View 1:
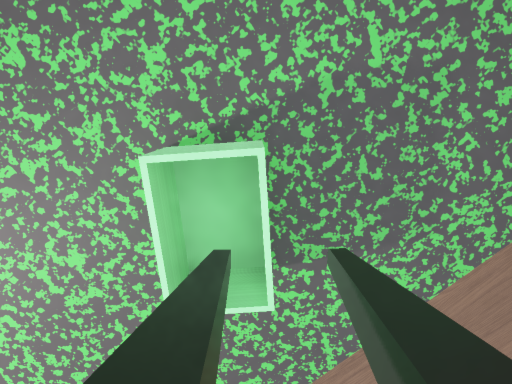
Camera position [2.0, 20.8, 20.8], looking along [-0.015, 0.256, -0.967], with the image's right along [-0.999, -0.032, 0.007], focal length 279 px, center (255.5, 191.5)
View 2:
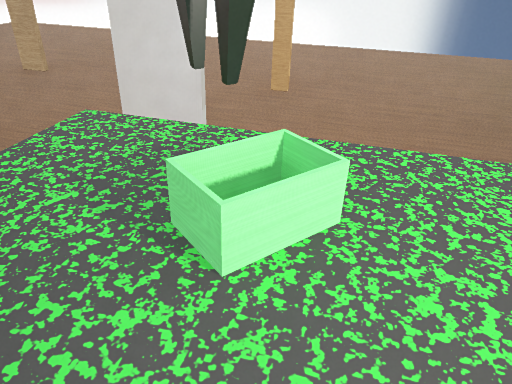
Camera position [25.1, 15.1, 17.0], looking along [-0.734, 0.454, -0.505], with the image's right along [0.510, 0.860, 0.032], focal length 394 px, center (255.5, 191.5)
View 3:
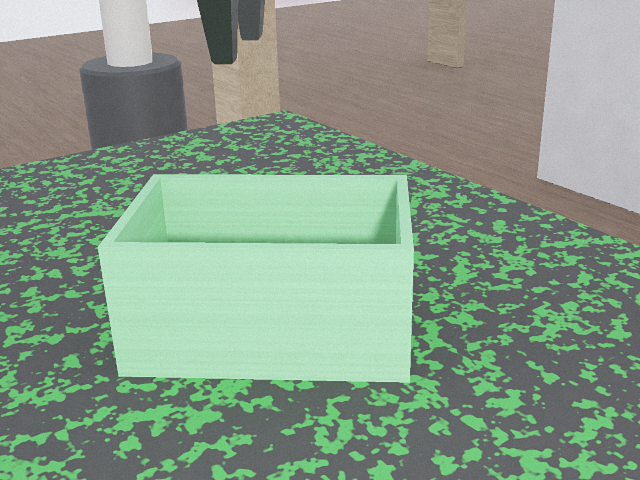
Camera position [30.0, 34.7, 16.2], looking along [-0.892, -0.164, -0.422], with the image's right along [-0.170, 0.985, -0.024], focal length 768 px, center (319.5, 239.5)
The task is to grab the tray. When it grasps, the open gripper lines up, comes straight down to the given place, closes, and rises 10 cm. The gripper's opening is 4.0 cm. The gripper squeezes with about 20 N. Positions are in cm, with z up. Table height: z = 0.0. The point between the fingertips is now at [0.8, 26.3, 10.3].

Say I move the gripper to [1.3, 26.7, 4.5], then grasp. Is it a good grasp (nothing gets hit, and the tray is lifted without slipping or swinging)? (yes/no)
yes

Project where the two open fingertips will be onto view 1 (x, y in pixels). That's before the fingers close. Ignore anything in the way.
[230, 215] and [294, 215]
